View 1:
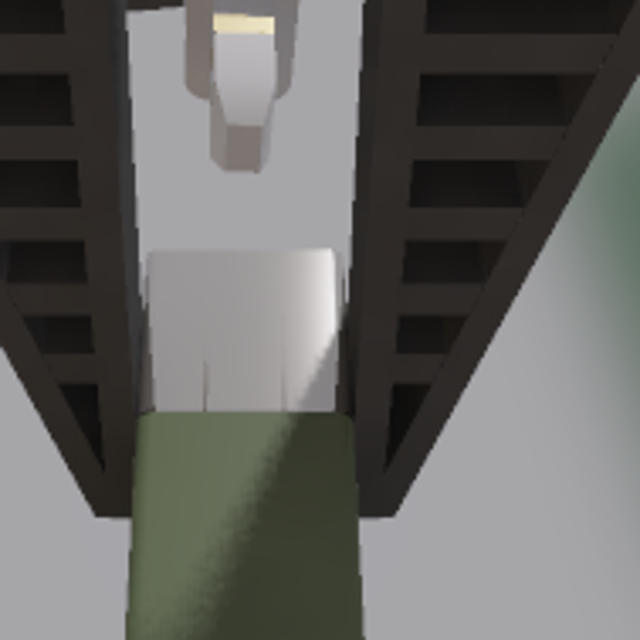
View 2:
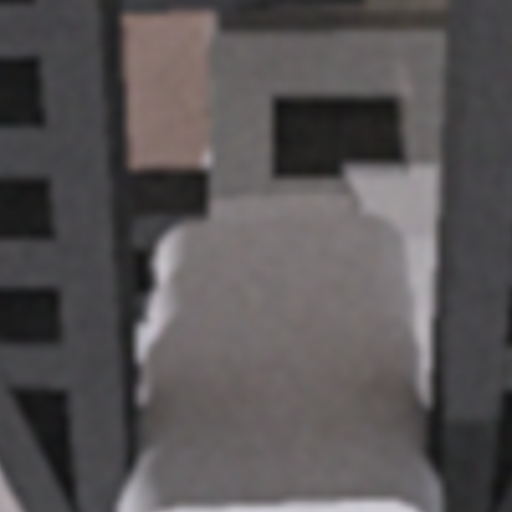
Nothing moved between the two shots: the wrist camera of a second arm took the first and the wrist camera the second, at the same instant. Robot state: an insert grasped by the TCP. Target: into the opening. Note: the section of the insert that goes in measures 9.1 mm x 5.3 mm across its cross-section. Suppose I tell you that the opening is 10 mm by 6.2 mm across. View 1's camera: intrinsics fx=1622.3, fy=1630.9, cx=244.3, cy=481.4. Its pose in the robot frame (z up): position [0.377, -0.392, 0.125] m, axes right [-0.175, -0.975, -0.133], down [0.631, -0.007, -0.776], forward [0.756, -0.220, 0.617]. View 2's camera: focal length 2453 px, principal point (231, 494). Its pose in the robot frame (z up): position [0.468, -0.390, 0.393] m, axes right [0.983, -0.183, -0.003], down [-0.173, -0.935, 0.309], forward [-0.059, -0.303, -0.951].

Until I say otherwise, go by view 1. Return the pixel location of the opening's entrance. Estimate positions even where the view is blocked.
(244, 336)

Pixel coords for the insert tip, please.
(243, 149)

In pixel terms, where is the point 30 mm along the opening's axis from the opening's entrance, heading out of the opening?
(244, 103)

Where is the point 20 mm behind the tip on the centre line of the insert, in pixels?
(239, 5)

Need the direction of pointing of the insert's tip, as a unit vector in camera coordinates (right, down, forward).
[0.02, 0.79, -0.61]

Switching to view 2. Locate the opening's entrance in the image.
(341, 136)

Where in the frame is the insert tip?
(284, 217)

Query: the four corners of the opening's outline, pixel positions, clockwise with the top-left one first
(272, 95), (412, 94), (409, 177), (272, 178)

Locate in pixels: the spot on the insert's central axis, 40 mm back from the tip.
(283, 465)

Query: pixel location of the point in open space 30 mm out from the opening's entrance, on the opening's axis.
(363, 284)

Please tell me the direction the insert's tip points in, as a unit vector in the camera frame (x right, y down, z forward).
[0.02, -0.42, 0.91]

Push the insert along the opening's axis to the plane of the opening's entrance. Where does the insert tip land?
(278, 135)

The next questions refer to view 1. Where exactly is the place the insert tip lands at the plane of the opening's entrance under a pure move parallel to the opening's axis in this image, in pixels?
(243, 296)

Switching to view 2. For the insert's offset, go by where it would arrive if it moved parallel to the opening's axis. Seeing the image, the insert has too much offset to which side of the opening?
The left

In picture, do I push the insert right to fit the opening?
Yes

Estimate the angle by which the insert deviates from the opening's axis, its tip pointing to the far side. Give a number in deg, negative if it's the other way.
+1

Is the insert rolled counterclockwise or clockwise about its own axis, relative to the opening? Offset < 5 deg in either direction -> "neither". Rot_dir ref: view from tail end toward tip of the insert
neither

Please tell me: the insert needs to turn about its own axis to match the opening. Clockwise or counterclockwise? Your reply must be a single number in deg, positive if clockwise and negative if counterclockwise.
+3

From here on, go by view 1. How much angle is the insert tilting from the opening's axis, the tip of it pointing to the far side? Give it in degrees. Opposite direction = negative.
+1

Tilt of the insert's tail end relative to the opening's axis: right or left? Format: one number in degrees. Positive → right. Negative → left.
-1

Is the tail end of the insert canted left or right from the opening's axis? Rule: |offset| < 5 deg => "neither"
neither
